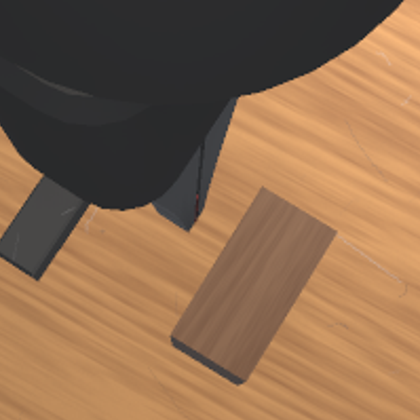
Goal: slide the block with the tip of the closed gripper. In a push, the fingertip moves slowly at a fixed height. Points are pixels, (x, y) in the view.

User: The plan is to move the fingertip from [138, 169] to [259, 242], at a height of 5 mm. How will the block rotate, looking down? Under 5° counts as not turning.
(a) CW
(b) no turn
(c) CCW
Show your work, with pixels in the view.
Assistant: In the view, it goes mostly right.
The center of mass is at [248, 293]. Projected to the push's height, it's at [245, 300].
The push's line passes above the center of mass.
Pushing right, above the center of mass, turns it clockwise.
Answer: a
